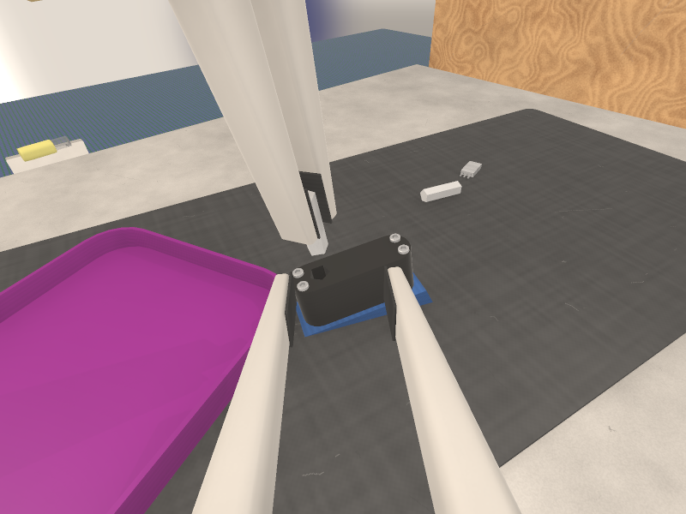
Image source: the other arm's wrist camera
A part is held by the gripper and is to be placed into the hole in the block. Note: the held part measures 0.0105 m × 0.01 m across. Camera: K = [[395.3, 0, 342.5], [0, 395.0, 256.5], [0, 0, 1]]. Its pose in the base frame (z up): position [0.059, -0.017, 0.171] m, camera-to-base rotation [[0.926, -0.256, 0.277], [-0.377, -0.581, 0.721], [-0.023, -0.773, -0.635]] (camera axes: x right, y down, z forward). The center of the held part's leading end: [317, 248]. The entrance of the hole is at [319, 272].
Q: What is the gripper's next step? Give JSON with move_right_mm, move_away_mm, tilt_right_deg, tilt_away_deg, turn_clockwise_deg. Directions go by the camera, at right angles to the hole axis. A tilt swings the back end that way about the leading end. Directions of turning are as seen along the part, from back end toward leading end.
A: {"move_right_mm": -2.9, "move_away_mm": 3.6, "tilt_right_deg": 0, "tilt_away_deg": 6, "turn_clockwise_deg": 21}

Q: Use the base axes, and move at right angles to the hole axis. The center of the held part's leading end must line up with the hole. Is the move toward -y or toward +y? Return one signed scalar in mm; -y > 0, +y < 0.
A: -4

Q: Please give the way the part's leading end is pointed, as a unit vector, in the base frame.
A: [0.17, 0.09, -0.98]

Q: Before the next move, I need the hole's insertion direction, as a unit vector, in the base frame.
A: [0.16, -0.01, -0.99]

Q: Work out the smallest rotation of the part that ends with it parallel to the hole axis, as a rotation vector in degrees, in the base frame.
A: [-6, 1, -1]

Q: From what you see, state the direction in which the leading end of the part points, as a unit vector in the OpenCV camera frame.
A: [0.15, 0.66, 0.74]

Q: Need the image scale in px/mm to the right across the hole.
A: 1.9

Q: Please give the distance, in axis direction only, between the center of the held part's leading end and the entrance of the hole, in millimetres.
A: 20 mm

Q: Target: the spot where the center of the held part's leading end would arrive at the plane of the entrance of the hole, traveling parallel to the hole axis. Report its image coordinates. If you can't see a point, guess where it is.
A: [325, 275]

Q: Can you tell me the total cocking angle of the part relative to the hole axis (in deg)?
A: 6 degrees
